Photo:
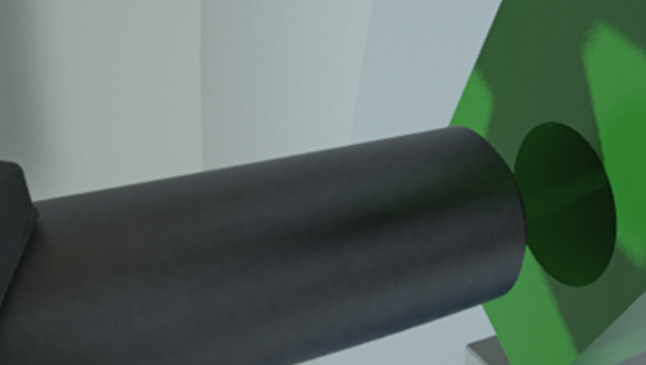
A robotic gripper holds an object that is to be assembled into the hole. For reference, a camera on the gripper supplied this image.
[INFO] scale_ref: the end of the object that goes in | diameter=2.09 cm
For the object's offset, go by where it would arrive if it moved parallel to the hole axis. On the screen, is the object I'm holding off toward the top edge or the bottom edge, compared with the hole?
top

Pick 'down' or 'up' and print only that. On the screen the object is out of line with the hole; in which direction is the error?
up

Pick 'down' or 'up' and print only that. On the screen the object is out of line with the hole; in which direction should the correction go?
down

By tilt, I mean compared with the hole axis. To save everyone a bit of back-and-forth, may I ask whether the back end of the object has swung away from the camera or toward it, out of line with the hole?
Toward

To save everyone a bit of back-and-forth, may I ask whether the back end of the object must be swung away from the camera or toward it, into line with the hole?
Away

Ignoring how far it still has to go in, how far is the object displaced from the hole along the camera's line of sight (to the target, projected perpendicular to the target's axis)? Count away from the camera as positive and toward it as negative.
-1 mm

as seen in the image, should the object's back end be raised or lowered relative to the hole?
it should be raised.

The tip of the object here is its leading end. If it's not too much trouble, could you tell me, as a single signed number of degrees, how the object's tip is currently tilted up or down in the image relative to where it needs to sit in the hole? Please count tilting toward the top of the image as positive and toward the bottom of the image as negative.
+2°

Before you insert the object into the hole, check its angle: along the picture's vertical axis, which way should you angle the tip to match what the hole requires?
Down
